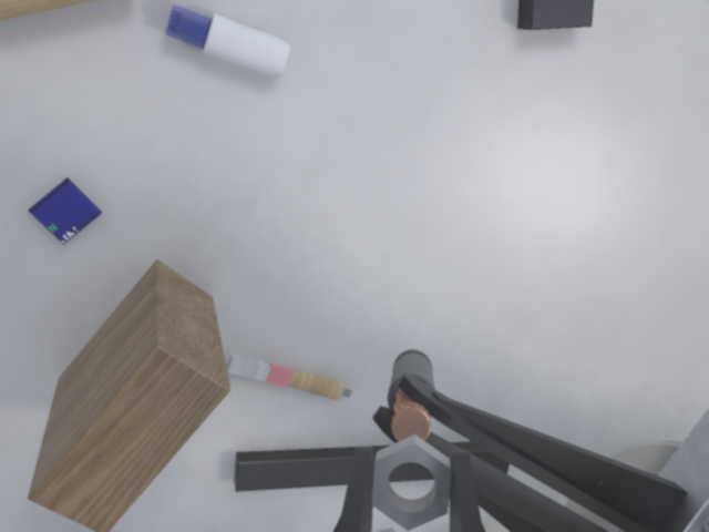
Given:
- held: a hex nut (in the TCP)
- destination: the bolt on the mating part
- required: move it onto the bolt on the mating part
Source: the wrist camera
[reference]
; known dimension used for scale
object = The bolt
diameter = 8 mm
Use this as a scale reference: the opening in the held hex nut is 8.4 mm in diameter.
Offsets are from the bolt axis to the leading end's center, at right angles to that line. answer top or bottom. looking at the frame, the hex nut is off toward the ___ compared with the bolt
bottom
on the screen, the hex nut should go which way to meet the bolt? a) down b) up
b
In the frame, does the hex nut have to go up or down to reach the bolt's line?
It has to go up in the frame.
